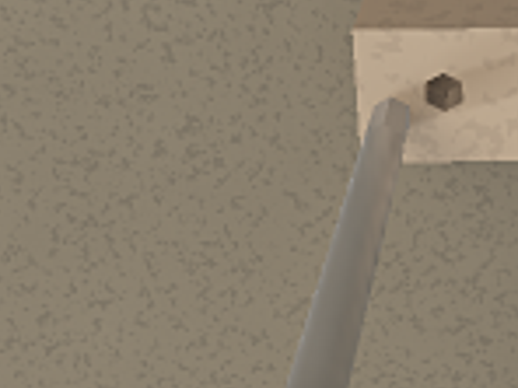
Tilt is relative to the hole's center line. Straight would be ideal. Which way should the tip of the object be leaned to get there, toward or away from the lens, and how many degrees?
Toward the lens, 3.8°
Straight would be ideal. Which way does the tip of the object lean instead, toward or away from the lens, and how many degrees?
Away from the lens, 3.8°
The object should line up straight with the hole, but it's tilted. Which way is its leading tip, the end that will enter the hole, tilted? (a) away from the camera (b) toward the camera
a
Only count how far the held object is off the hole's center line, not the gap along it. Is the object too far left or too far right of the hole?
left
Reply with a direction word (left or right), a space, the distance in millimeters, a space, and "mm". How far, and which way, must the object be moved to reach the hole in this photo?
right 6 mm
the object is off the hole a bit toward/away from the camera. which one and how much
away, 4 mm
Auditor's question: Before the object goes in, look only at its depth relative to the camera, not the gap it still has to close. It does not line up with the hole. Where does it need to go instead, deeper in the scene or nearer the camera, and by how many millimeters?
Nearer the camera, 4 mm
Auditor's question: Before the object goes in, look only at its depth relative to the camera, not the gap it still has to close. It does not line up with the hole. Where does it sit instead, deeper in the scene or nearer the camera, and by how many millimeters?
Deeper in the scene, 4 mm
